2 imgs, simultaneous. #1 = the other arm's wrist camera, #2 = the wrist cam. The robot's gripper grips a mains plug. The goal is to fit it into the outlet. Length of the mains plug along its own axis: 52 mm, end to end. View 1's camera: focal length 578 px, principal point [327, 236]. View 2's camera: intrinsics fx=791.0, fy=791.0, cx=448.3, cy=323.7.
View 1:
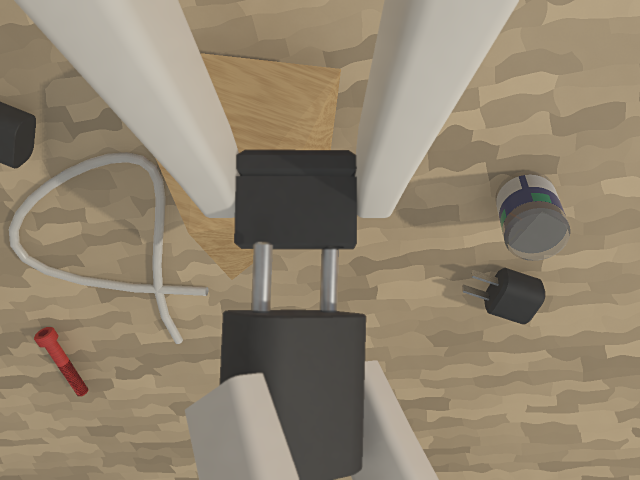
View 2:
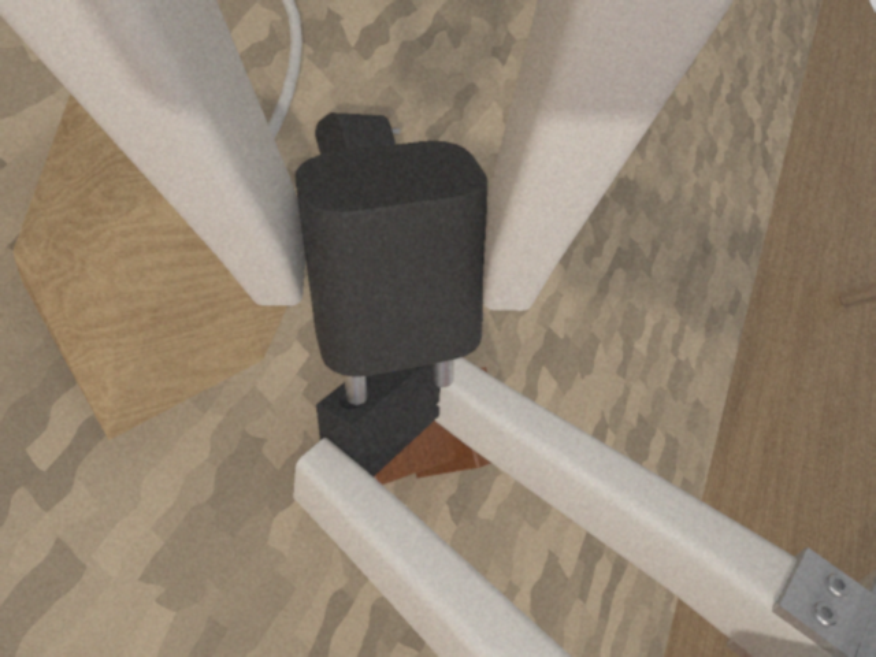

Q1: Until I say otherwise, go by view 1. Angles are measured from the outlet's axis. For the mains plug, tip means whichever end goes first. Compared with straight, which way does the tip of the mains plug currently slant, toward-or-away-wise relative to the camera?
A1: Toward the camera
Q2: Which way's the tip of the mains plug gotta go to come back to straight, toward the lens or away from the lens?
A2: Away
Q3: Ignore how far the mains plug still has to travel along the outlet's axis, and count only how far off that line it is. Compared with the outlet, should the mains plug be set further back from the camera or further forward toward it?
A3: Further back
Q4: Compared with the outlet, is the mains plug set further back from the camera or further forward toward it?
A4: Further forward
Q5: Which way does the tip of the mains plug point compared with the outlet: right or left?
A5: Right
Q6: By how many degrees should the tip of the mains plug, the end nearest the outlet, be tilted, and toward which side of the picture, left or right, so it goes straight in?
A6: 2° to the left
